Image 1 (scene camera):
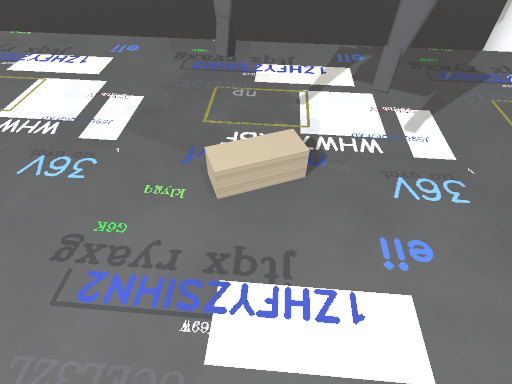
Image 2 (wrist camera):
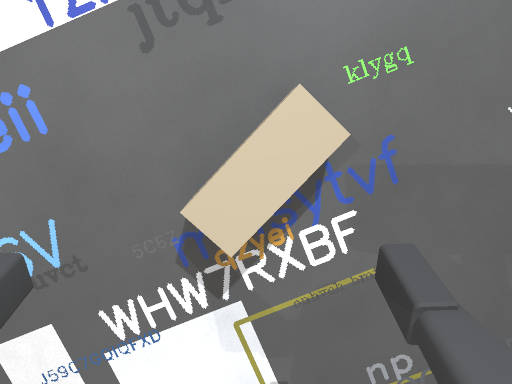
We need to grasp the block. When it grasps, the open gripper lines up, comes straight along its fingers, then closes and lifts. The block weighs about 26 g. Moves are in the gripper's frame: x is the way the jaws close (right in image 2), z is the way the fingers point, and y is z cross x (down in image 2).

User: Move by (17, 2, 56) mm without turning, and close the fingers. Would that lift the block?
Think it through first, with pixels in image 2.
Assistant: Open fingertips: (162, 175) and (371, 171)
Their height above the table: 12 mm
Way in: clear.
The fingers overlap it by 11 mm from their tips.
Width at the pads: 39 mm
Once gripped, the pads press on it about 10° from head-on.
Weight: about 26 g
Center of mass: (262, 170)
The pads can hold that.
Answer: Yes

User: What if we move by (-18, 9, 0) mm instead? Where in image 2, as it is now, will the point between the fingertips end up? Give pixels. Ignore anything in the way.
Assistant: (126, 301)

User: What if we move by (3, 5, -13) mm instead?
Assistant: (213, 328)

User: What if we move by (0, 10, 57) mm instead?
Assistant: (221, 193)

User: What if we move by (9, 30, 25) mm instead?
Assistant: (248, 295)

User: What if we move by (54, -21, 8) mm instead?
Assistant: (451, 156)

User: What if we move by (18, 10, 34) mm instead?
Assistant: (274, 225)

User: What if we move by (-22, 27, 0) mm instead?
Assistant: (121, 356)
